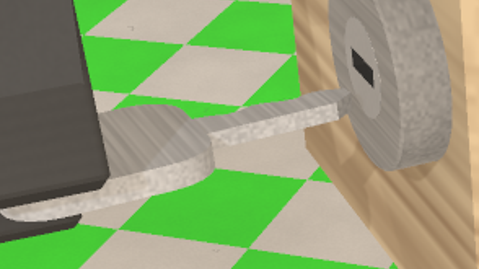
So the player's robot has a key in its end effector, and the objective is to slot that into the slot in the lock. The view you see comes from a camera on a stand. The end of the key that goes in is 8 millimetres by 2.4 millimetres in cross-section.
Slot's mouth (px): (362, 67)
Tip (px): (348, 98)
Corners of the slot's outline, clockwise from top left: (351, 46), (372, 69), (374, 89), (353, 66)
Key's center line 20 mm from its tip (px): (207, 132)
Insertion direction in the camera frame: [0.96, -0.20, 0.21]
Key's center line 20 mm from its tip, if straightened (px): (206, 130)
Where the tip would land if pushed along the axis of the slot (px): (365, 95)
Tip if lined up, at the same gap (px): (345, 71)
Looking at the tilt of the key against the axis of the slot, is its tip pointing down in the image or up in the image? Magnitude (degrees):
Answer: Up, 1°
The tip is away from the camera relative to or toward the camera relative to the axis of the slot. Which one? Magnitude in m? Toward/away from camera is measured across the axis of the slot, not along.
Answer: Away, 0.001 m
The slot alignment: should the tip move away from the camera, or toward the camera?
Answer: Toward
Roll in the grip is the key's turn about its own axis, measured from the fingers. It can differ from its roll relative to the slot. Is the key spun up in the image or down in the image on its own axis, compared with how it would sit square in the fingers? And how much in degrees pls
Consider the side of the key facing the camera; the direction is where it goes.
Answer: Down, 27°
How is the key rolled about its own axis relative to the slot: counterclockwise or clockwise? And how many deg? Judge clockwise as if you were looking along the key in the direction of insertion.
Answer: Counterclockwise, 8°
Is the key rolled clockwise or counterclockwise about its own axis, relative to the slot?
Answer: Counterclockwise
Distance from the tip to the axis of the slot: 0.004 m
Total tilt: 1°
